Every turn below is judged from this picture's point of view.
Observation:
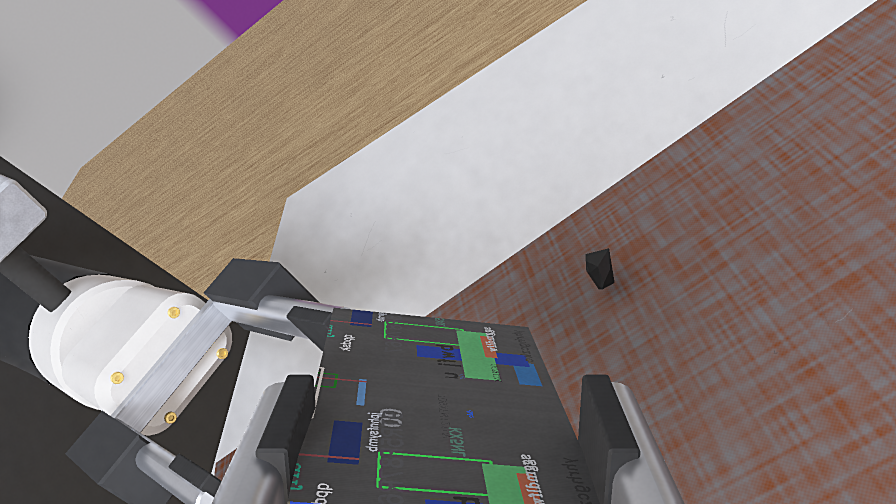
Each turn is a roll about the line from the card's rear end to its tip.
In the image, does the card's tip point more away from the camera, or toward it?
away
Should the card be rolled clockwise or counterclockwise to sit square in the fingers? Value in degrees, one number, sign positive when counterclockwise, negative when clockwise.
8
